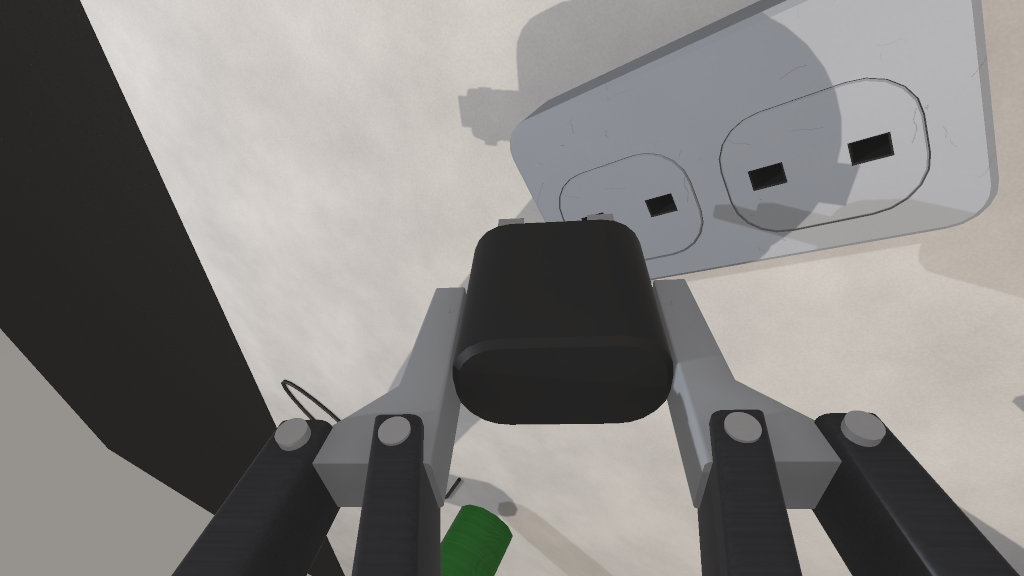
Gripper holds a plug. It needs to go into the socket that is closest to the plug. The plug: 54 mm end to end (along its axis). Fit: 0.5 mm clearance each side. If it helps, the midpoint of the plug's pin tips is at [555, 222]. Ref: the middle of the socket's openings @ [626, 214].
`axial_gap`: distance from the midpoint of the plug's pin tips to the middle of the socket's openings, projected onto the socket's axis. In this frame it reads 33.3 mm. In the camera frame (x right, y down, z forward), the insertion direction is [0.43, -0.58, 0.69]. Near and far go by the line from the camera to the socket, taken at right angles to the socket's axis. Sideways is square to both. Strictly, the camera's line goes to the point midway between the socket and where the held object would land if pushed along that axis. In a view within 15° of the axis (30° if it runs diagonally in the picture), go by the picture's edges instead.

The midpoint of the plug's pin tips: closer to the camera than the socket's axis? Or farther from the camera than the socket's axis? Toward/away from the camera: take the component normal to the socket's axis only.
Closer
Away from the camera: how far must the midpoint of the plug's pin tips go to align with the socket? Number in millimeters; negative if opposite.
8
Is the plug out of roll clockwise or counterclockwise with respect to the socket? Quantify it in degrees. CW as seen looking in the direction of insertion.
Clockwise, 25 degrees
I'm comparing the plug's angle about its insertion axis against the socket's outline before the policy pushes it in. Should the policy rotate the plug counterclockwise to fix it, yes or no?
Yes.
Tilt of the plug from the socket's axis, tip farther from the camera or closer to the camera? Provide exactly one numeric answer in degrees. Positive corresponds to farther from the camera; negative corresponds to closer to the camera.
10
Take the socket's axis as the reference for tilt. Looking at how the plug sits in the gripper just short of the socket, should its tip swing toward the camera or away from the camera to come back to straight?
Its tip should swing 10° toward the camera.
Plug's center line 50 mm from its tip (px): [560, 371]
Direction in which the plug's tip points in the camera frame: [0.05, -0.62, 0.78]
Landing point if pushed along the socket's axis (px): [596, 168]
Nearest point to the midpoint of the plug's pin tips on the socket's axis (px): [592, 274]
